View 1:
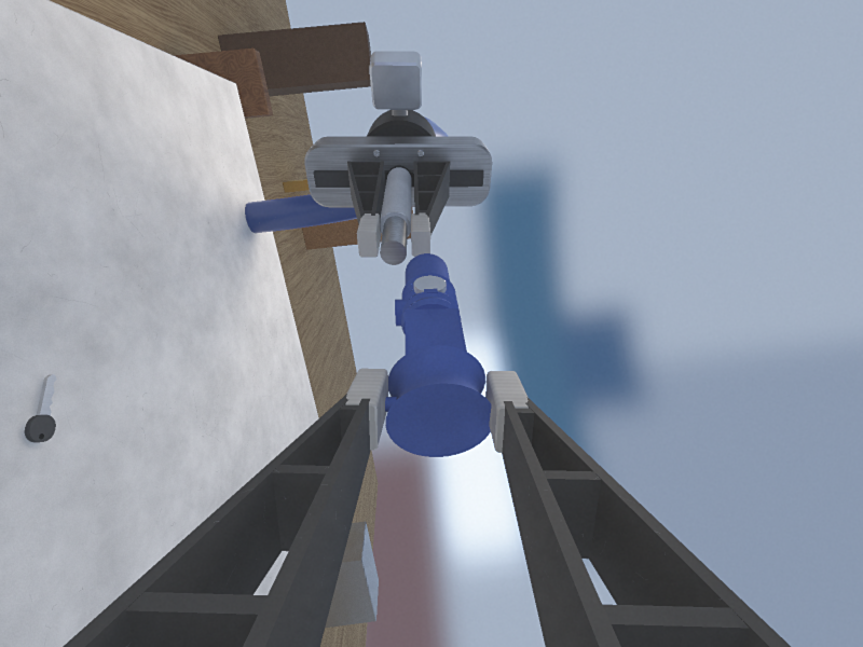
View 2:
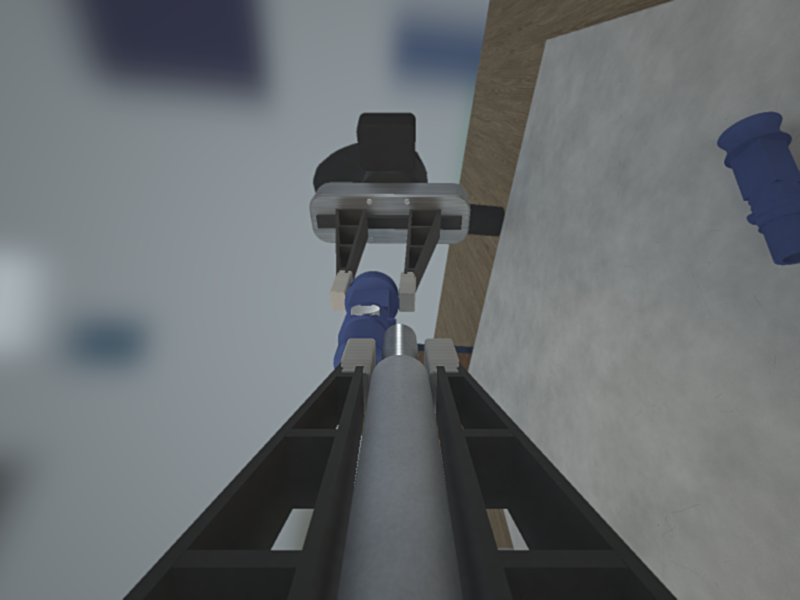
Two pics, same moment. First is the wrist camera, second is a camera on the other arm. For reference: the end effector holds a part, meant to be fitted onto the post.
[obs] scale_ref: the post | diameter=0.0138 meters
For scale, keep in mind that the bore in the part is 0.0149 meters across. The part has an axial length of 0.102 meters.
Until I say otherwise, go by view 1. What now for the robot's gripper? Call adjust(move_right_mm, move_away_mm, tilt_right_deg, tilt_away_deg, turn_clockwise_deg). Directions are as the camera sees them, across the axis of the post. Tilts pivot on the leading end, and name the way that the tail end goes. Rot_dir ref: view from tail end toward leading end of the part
adjust(-17.4, -10.9, -1, 0, 0)
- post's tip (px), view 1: (393, 253)
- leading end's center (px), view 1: (426, 272)
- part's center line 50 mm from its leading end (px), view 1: (431, 328)
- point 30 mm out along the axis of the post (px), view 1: (390, 282)
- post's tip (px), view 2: (400, 339)
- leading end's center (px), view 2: (359, 363)
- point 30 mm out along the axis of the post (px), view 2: (400, 315)
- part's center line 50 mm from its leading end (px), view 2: (368, 322)
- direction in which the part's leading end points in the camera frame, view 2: [0.01, 0.30, -0.96]
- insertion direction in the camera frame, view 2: [0.00, 0.29, -0.96]
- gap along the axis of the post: 0.5 mm
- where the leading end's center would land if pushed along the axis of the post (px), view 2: (359, 364)
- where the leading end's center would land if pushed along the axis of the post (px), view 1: (426, 272)

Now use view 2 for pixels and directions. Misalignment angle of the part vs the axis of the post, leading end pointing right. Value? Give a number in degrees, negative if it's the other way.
1

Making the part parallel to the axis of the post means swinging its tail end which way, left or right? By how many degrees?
right, 1 degree
